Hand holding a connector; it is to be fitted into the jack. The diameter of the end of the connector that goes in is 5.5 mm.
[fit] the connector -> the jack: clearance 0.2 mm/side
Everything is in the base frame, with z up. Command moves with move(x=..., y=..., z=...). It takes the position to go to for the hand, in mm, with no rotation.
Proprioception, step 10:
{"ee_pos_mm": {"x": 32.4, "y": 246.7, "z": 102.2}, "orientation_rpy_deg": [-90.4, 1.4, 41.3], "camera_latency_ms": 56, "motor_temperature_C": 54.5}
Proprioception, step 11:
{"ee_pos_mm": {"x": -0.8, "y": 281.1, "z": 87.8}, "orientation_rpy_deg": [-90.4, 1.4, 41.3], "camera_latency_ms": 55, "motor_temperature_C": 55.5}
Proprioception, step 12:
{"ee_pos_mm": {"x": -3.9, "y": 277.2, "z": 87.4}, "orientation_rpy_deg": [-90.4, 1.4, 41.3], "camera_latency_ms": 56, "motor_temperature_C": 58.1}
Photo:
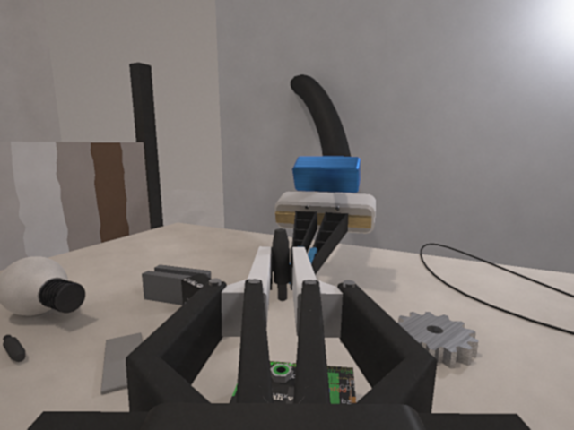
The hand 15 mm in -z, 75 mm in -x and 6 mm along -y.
move(x=-78.9, y=271.2, z=72.4)

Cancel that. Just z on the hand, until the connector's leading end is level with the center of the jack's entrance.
move(x=-3.9, y=277.2, z=44.1)
